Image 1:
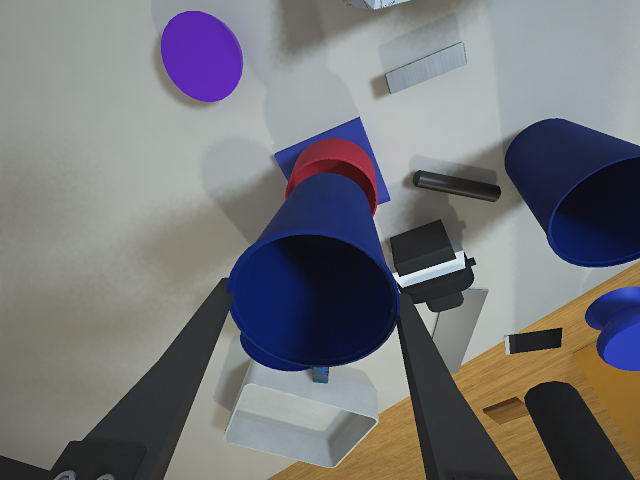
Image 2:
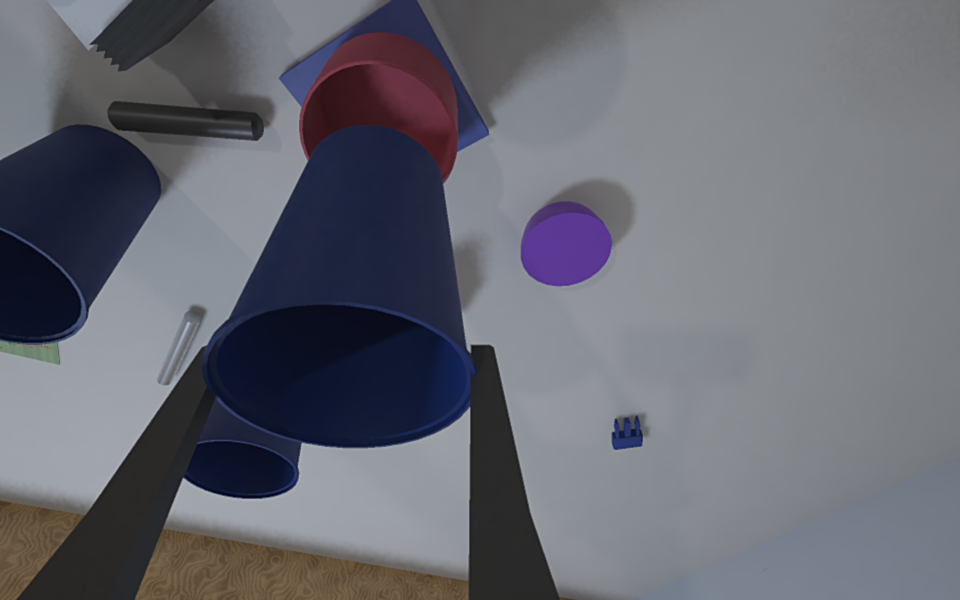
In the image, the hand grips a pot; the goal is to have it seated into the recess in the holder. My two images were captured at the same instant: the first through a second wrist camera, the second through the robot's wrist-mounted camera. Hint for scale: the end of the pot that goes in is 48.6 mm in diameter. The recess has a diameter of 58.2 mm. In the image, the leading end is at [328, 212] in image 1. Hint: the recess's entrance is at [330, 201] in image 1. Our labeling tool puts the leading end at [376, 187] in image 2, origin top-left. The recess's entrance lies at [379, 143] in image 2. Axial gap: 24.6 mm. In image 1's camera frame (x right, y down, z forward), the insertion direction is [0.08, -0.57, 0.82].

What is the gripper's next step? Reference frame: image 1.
Swing the pot's tail end 5° to the far side, pivoting on its leading end. Move the pot 5.7 mm to the far side. Then slide it straight in.
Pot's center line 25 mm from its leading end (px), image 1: [324, 232]
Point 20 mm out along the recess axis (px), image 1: [329, 217]
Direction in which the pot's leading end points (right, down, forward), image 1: [0.09, -0.49, 0.87]
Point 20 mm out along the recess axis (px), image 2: [373, 167]
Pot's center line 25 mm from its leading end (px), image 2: [369, 232]
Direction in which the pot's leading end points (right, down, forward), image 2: [-0.05, -0.74, 0.68]
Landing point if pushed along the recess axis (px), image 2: [383, 156]
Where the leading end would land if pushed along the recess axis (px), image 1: [330, 193]
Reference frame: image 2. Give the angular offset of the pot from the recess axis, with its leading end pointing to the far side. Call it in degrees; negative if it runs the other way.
-5
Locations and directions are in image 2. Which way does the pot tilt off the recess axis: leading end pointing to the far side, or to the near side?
Near side
